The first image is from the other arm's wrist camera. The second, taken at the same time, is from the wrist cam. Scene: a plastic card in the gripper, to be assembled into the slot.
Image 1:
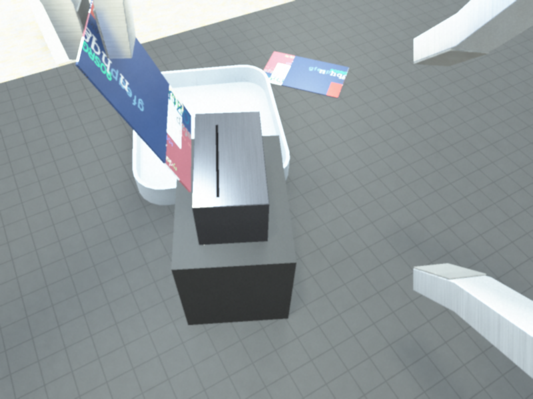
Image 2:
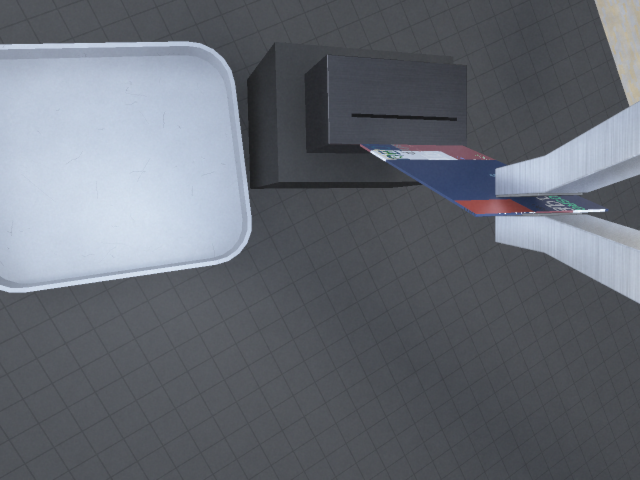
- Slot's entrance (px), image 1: x=217, y=158
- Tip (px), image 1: x=190, y=151
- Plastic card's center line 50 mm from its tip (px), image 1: x=138, y=85
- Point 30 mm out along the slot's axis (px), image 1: x=213, y=117
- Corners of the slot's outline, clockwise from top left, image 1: x=215, y=125, x=218, y=125, x=219, y=196, x=216, y=196
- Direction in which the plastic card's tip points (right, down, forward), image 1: [0.33, 0.51, 0.79]
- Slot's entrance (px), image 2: x=406, y=117
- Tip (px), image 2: x=413, y=145
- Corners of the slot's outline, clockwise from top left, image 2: x=352, y=113, x=455, y=117, x=455, y=120, x=352, y=117
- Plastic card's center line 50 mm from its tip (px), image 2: x=478, y=178
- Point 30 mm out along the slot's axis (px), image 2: x=439, y=104
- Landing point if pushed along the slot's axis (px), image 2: x=406, y=147
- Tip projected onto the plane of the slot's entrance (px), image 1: x=192, y=160
